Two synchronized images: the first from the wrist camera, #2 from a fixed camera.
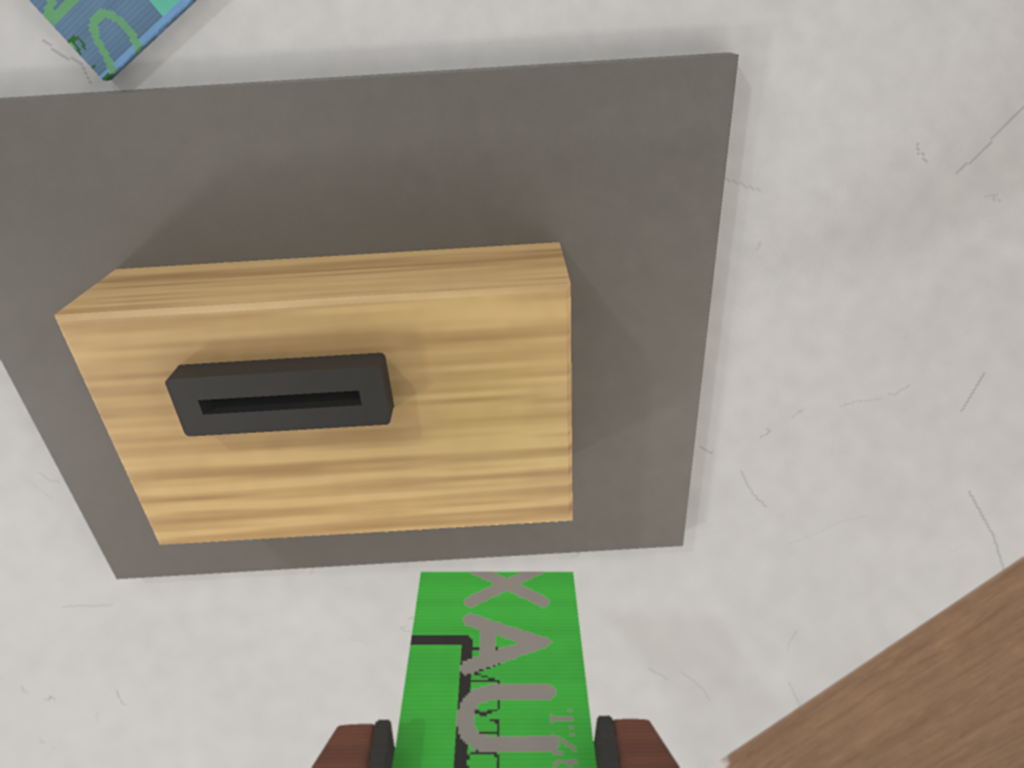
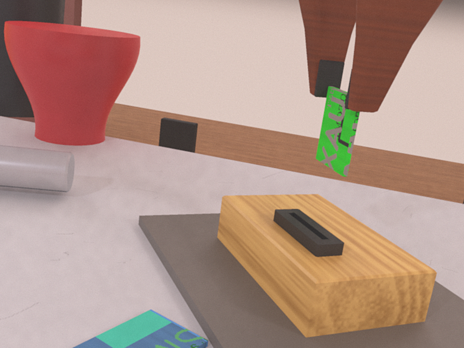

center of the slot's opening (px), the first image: (280, 402)
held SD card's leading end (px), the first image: (497, 575)
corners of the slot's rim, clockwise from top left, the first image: (197, 400), (358, 390), (362, 405), (202, 414)
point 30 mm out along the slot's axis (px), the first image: (206, 545)
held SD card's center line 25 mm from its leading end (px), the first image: (495, 728)
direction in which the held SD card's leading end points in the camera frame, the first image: [-0.01, -0.52, 0.86]
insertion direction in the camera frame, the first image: [-0.03, -0.52, 0.86]
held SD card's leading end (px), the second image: (330, 167)
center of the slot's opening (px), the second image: (307, 225)
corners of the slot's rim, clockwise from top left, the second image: (288, 212), (294, 212), (329, 239), (322, 239)
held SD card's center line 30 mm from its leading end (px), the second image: (343, 96)
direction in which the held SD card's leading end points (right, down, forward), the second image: [-0.13, 0.95, 0.30]
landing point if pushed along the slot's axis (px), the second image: (325, 194)
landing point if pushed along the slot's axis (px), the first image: (496, 521)

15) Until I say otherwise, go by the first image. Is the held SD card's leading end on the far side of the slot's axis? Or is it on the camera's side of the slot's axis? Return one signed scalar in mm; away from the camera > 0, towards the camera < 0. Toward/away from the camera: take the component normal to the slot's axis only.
16.5

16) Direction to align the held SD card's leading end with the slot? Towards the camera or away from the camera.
towards

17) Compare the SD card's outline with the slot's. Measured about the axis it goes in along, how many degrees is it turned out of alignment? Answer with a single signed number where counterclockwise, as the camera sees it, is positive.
-4 degrees

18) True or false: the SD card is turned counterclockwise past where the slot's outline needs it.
False

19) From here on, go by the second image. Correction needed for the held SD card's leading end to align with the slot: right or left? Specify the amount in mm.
left, 4.9 mm

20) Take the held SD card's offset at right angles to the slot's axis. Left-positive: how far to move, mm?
4.9 mm
